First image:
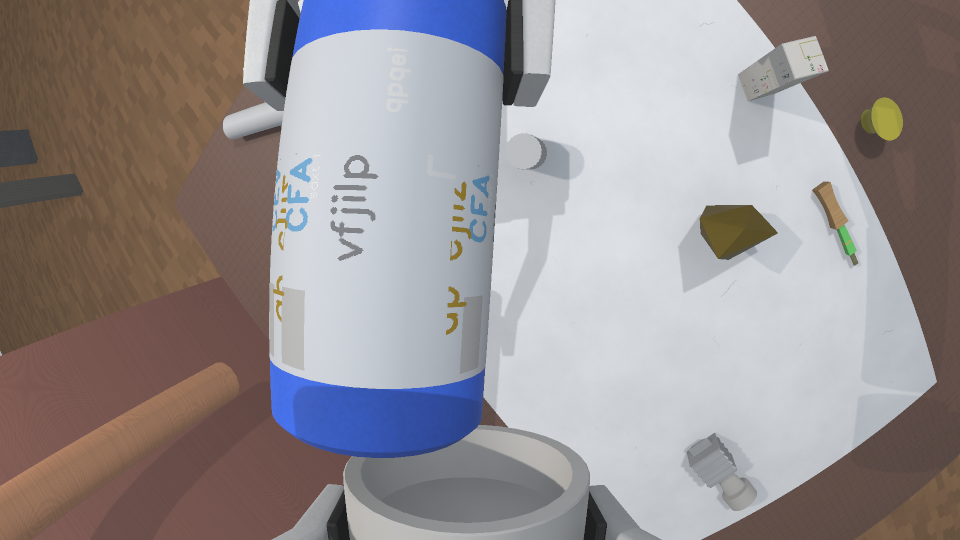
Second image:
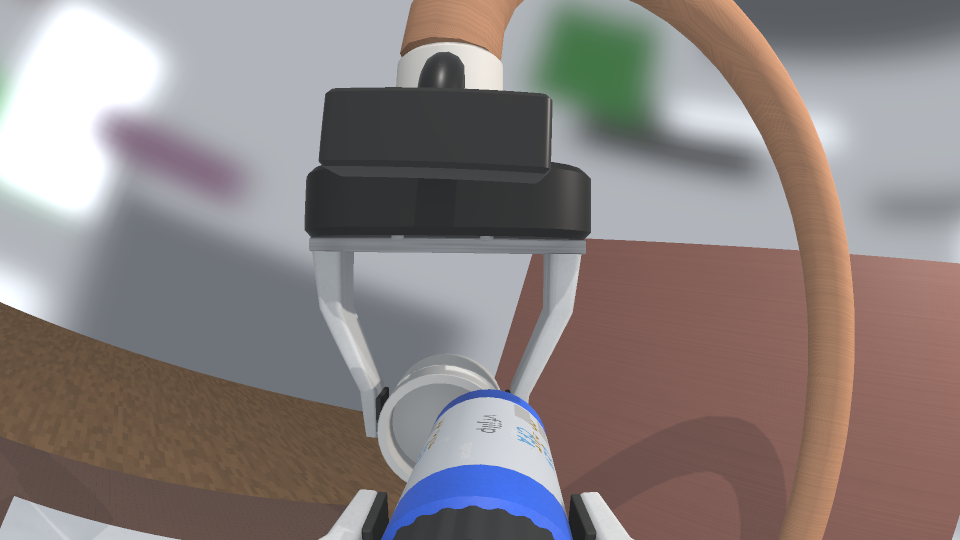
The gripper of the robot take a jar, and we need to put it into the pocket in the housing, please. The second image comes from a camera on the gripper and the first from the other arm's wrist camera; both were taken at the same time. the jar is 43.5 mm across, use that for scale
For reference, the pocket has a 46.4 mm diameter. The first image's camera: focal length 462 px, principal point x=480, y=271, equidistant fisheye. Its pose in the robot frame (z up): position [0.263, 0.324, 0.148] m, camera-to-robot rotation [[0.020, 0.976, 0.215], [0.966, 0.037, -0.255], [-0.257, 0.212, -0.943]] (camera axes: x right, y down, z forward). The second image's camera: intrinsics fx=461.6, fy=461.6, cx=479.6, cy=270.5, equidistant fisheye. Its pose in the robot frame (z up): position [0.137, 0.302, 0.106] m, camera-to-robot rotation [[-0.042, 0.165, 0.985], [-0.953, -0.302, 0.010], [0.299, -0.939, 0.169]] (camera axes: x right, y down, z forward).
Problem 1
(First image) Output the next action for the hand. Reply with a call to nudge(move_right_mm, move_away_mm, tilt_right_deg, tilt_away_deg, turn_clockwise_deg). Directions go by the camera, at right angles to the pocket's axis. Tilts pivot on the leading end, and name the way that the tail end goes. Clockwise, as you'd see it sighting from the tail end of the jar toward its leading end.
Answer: nudge(18.9, 1.6, -3, 1, 0)
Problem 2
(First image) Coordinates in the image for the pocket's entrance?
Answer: x=466, y=466
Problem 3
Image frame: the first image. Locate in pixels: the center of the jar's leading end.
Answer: x=376, y=416
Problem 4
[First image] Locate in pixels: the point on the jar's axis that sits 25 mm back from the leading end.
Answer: x=379, y=297
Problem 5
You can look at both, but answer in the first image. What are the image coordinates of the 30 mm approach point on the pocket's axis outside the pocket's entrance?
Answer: x=467, y=334
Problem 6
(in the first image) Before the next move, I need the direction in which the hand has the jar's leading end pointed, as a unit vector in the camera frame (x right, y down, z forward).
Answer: [-0.06, 1.00, 0.05]
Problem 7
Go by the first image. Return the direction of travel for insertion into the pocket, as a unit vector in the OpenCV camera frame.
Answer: [-0.01, 1.00, 0.03]
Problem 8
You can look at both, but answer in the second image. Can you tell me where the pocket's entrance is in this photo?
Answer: x=441, y=437
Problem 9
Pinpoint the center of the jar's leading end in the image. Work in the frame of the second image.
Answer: x=488, y=442
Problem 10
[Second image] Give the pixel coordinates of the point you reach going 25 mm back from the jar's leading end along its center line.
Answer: x=486, y=469
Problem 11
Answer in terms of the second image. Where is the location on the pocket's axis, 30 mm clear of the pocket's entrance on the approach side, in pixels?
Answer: x=435, y=467
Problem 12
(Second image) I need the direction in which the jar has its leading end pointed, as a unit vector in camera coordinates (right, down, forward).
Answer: [0.05, 0.00, 1.00]
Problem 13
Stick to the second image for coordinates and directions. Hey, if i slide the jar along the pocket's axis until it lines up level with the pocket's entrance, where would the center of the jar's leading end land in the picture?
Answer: x=487, y=430
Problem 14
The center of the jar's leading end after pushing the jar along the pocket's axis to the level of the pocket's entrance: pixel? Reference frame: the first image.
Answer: x=379, y=470
